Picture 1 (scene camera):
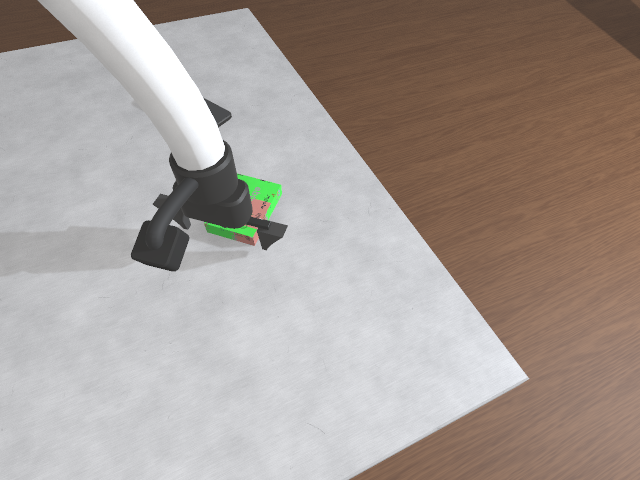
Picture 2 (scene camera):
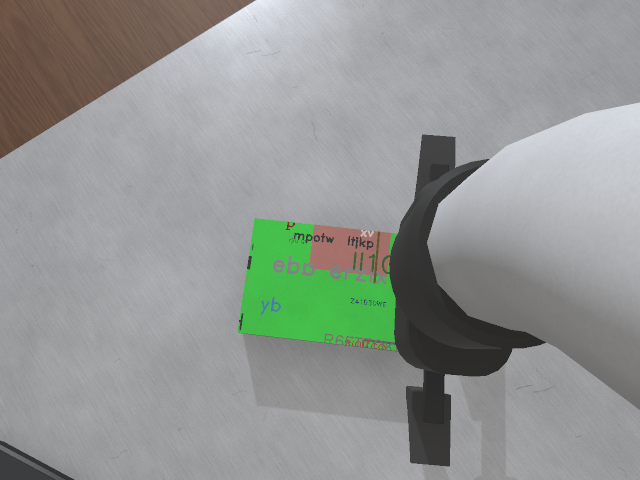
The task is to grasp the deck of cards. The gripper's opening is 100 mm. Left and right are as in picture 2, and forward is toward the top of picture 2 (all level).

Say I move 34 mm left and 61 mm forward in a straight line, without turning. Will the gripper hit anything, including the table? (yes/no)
yes
